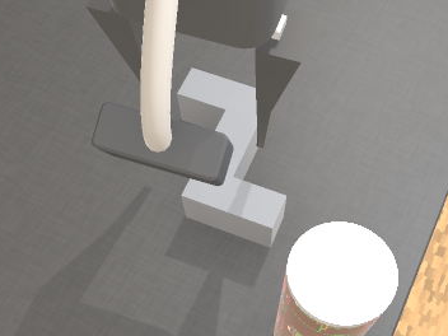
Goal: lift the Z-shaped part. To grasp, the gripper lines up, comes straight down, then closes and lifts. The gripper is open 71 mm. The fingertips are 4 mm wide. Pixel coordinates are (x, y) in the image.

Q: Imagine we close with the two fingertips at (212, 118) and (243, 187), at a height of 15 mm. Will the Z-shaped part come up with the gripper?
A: No
